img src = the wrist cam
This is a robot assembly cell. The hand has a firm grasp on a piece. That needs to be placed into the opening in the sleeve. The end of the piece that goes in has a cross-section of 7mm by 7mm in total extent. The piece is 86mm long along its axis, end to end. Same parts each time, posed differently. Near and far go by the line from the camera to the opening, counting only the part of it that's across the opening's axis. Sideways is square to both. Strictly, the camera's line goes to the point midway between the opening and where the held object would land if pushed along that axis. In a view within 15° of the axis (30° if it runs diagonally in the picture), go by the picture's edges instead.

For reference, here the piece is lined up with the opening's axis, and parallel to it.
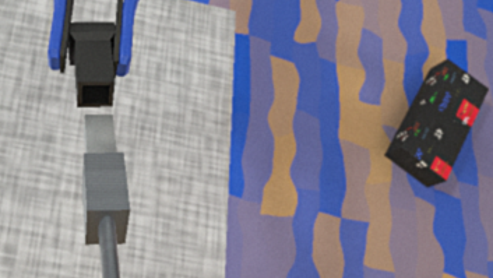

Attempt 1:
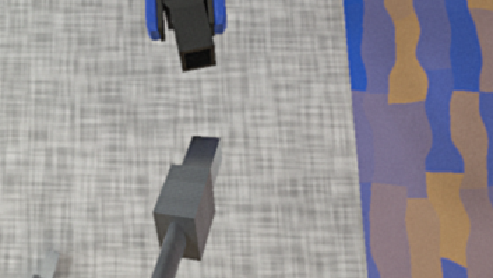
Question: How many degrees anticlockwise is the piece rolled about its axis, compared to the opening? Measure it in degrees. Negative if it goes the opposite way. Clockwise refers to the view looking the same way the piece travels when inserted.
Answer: 2
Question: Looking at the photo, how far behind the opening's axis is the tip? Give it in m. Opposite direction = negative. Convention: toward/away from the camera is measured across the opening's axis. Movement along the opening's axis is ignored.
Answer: -0.001
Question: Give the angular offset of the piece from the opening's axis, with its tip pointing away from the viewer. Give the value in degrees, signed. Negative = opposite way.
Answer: 22

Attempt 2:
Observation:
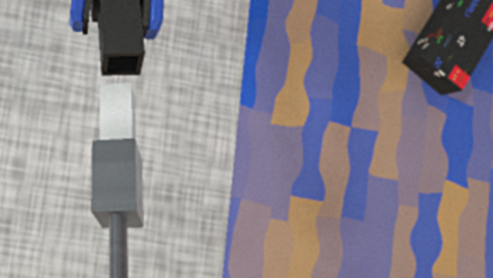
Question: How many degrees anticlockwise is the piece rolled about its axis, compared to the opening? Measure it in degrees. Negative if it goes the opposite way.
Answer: 13
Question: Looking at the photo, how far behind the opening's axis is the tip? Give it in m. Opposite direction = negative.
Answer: -0.003
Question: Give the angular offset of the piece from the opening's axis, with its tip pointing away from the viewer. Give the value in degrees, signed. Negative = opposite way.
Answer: -5

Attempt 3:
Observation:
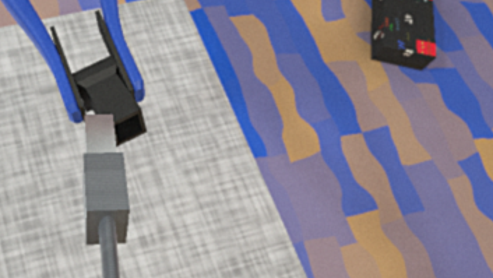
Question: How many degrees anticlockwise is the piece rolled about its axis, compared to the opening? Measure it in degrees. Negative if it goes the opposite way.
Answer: -14
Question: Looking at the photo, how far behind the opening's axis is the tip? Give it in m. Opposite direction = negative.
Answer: -0.011

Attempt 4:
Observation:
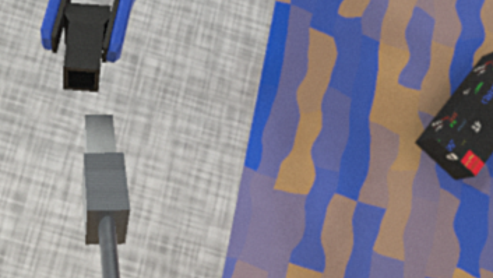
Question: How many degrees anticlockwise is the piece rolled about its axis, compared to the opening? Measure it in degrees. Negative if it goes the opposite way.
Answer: 0
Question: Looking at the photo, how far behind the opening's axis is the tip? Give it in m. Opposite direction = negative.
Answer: 0.000
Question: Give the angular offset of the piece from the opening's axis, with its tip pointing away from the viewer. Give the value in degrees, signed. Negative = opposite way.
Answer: 7

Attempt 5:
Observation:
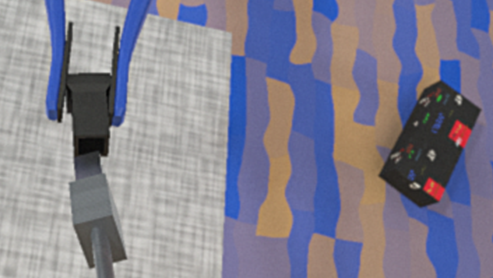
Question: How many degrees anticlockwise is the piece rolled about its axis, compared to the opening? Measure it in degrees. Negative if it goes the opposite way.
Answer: 16
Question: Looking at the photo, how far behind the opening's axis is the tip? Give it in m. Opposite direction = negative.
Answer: 0.001
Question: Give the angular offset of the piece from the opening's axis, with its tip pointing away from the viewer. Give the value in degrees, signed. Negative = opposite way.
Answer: 17
